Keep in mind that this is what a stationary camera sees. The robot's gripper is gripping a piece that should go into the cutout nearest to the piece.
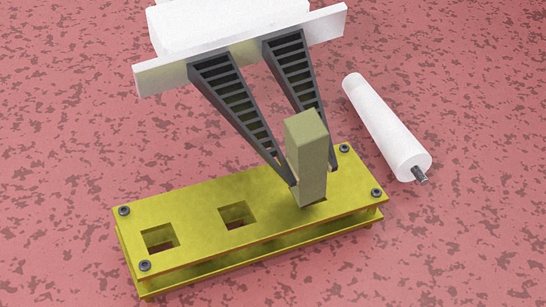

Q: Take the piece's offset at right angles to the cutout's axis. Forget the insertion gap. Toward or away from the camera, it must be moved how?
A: Away from the camera
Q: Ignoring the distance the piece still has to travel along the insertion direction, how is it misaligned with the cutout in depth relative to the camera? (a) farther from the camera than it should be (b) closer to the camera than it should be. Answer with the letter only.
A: b
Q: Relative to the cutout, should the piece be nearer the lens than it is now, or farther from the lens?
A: Farther
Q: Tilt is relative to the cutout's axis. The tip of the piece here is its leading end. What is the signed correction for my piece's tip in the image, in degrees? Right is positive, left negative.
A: -4°
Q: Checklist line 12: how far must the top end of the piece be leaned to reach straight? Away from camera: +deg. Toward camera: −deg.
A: 19°
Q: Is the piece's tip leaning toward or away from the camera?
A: It's leaning away from the camera.
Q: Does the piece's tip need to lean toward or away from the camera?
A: It needs to lean toward the camera.
